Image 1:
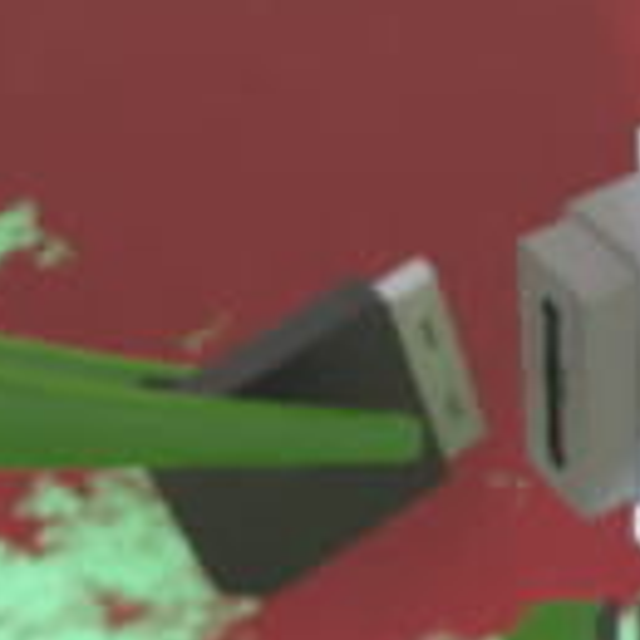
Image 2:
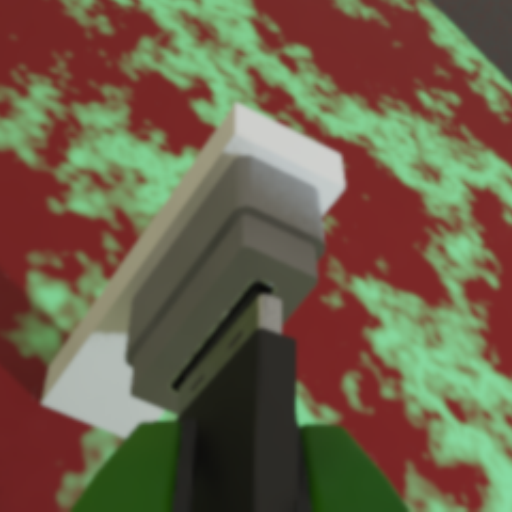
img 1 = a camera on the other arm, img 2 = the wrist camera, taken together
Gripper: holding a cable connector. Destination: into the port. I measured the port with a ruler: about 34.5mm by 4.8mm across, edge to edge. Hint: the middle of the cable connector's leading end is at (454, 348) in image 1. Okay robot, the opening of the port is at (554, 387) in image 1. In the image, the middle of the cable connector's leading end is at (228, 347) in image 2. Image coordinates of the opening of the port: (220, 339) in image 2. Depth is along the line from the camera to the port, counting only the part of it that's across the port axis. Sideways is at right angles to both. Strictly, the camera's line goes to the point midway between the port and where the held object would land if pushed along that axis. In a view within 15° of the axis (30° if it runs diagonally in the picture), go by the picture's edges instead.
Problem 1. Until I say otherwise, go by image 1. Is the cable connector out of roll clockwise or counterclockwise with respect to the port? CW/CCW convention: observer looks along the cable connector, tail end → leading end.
counterclockwise

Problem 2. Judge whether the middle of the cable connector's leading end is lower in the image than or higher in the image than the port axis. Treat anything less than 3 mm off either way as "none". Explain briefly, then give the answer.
Leading end at (454, 348), port at (554, 387)
Gap along the axis ≈ 13.7 mm
Pushed straight in, it lands at (533, 312)
Its miss has a component of 77.0 px up in the image
Scale that way ≈ 6.79 px/mm
Offset = 77.0 / 6.79 = 11.3 mm
Final answer: higher

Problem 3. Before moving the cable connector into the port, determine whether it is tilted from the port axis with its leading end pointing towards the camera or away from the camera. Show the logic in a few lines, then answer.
If it were straight, the cable connector would be seen about 69° from end-on
It's seen about 74° from end-on
Its tail end leans 74 - 69 = 5° away from the camera, so its leading end points towards the camera
Final answer: towards

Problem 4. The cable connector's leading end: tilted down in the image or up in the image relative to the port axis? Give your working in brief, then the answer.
Leading end at (454, 348)
30 mm back along its center line: (279, 463)
If it were straight, that would be at (266, 432)
The difference has a component of 32.5 px down in the image
At about 7.35 px/mm, that's 32.5 / 7.35 = 4.4 mm
Its tail end leans asin(4.4 / 30) = 8° that way, so its leading end points up in the image
Final answer: up

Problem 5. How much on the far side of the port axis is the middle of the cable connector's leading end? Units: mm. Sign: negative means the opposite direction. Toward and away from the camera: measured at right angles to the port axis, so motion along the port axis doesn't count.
-5.4

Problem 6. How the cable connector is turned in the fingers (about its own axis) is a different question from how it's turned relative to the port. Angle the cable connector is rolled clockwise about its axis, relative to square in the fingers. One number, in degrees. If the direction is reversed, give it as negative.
+26

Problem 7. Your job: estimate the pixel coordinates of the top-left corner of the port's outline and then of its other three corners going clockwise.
(542, 291), (561, 309), (565, 475), (548, 457)

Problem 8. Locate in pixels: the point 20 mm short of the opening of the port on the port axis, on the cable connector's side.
(439, 443)

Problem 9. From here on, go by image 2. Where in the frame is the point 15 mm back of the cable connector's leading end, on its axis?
(224, 425)

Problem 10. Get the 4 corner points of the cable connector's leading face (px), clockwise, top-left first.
(261, 291), (284, 299), (198, 396), (177, 389)

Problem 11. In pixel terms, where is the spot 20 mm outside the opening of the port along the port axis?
(218, 424)

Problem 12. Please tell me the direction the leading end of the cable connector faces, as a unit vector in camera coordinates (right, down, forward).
[0.05, -0.61, 0.79]

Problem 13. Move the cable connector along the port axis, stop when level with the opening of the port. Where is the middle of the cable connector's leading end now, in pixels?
(229, 292)

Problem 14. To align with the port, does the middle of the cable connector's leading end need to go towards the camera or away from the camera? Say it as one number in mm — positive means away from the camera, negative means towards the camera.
+12.5

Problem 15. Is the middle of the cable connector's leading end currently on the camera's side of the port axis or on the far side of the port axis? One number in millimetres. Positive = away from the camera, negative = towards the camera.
-12.5
